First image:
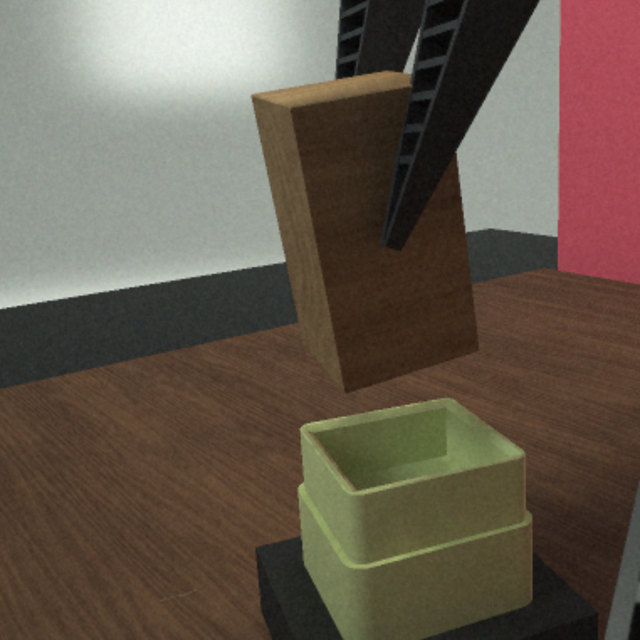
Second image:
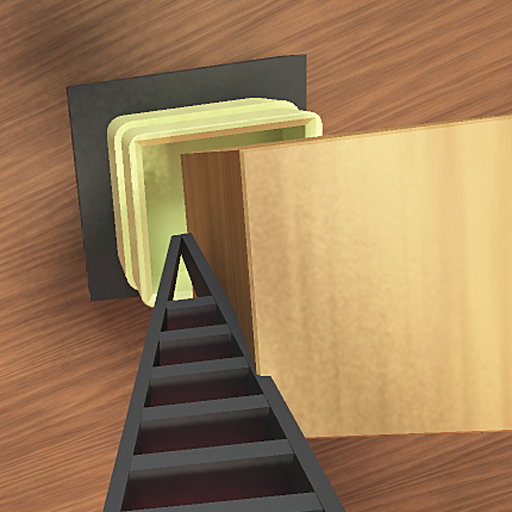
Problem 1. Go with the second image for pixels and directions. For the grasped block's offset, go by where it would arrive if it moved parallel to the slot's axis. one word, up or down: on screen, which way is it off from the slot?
up
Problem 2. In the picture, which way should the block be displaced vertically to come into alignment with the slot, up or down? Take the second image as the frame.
Down
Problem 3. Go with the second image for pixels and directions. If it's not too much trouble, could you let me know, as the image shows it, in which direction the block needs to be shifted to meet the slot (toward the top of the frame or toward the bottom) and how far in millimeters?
Toward the bottom of the frame, 4.2 mm
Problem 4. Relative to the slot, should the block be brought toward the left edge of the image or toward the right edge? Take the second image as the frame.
It should be brought toward the left edge.
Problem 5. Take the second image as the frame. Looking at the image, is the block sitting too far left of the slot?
No
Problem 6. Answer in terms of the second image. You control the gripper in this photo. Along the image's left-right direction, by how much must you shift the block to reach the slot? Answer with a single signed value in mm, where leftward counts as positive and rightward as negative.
+1.8 mm
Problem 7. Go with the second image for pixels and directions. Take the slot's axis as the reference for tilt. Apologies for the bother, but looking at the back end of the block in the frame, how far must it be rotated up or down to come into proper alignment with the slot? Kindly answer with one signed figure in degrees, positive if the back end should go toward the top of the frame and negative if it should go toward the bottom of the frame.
-8°
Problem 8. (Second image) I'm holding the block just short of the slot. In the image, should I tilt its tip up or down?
Up
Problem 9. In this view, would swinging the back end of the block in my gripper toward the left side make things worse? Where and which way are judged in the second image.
Yes
